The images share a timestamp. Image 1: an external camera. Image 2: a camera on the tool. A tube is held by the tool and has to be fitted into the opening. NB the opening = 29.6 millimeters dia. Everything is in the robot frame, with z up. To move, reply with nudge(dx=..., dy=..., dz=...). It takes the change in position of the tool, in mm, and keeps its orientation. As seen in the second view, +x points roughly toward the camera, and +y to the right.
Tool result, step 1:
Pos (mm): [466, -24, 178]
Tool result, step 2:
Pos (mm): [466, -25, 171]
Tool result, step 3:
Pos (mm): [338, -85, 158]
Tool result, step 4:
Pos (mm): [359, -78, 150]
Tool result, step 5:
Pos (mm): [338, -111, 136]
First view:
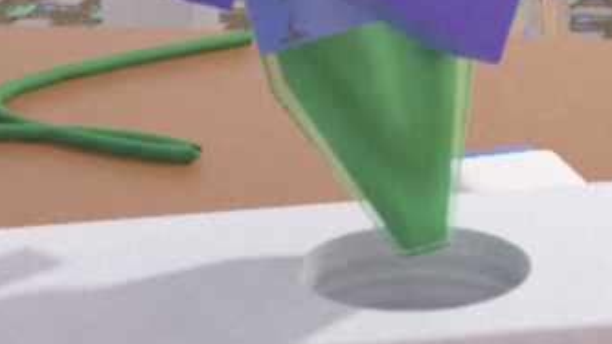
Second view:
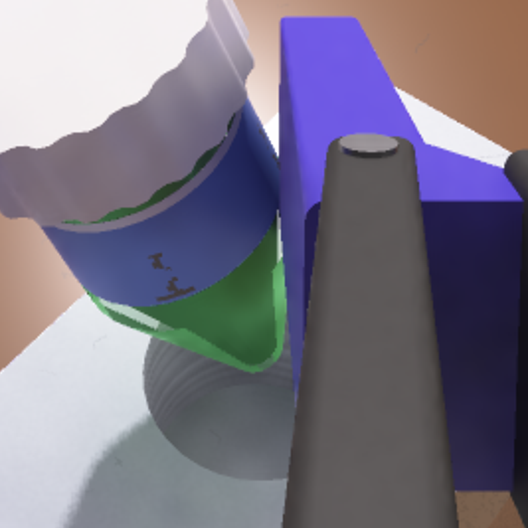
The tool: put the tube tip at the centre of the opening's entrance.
nudge(dx=2, dy=0, dz=-1)
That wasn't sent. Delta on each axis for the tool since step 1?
[-128, -87, -42]
